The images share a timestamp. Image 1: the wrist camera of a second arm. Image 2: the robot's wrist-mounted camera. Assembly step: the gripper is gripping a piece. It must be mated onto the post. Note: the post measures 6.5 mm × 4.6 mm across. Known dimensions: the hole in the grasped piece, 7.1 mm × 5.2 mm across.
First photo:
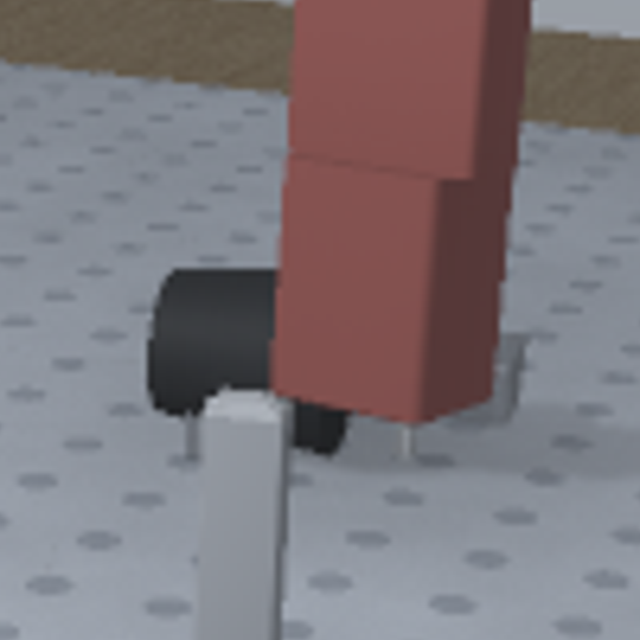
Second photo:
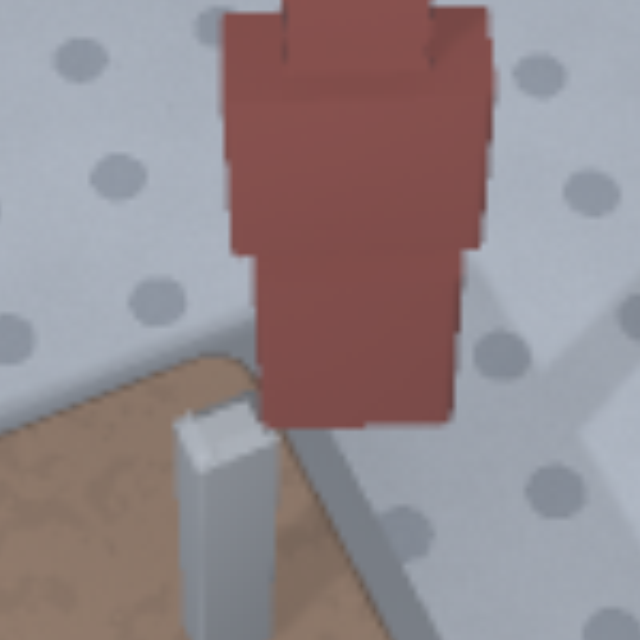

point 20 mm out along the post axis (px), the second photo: x=226, y=283
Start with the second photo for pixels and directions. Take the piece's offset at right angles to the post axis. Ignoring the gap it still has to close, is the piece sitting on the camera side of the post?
No
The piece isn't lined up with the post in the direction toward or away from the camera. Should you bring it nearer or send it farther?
Nearer
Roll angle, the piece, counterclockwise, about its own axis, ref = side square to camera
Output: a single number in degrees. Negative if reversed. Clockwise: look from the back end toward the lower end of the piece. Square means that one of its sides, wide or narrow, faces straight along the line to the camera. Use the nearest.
3
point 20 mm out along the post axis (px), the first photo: x=261, y=144
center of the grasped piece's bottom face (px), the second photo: x=353, y=359
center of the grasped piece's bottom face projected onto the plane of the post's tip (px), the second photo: x=353, y=365
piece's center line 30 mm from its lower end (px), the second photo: x=356, y=98
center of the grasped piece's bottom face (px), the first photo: x=381, y=397
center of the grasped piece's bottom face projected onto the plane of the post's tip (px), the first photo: x=381, y=407
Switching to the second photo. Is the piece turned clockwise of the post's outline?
Yes.
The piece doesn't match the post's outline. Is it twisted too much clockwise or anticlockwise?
clockwise
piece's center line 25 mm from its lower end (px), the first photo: x=407, y=71
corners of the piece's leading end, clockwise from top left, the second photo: x=257, y=296, x=442, y=289, x=453, y=426, x=261, y=432
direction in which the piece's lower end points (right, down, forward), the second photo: [0.01, 0.56, 0.83]
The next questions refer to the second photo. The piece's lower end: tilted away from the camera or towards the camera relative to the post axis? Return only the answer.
towards
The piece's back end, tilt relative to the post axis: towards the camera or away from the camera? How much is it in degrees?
away, 4°
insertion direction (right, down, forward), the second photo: [-0.03, 0.50, 0.87]
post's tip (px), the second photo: x=226, y=423
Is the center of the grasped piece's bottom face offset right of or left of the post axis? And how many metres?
right, 0.0090 m
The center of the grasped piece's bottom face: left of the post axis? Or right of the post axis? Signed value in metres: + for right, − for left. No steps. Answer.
0.0090
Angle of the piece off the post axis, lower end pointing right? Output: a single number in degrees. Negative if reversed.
3
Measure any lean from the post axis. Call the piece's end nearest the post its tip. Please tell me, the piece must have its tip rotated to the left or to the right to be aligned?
To the left.
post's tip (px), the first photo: x=249, y=395
